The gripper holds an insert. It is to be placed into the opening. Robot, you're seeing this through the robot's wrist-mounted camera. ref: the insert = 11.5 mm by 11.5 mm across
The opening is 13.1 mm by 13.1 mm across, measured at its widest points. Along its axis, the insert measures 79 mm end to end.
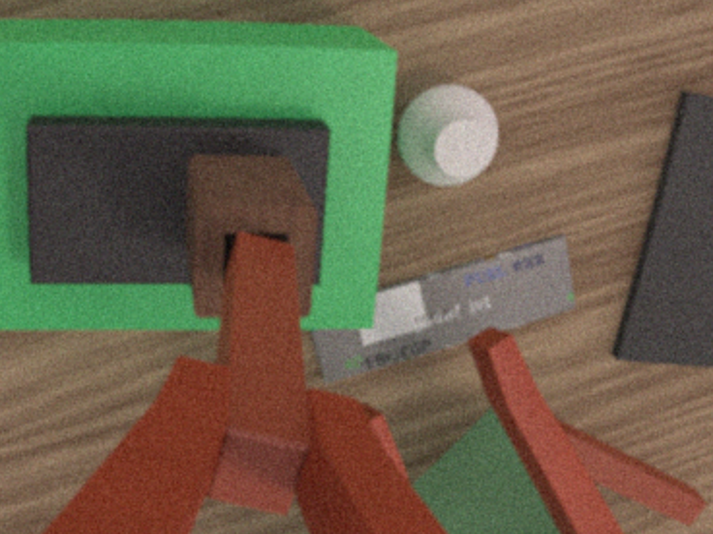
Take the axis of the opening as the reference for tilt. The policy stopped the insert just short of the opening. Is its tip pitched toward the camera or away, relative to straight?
Its tip is pitched away from the camera.
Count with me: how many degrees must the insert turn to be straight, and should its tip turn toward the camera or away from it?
2 degrees, toward the camera.
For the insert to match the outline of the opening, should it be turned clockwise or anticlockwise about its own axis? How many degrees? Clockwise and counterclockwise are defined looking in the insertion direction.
Anticlockwise, 13°
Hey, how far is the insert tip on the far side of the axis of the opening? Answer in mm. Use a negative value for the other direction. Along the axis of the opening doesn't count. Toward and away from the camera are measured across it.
-1.0
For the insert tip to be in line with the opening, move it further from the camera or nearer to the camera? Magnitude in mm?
Further, 1.0 mm
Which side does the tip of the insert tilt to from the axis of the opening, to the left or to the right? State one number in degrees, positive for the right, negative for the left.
6
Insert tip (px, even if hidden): (258, 263)
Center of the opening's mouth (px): (255, 263)
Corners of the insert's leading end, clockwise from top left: (240, 233), (289, 246), (275, 291), (227, 279)
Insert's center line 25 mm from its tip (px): (257, 312)
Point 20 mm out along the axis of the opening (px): (266, 301)
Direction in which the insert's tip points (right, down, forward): [-0.02, -0.36, 0.93]
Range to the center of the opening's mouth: 21.0 cm
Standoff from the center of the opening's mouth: 2.6 mm
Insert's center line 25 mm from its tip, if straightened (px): (273, 312)
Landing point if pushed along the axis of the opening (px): (257, 258)
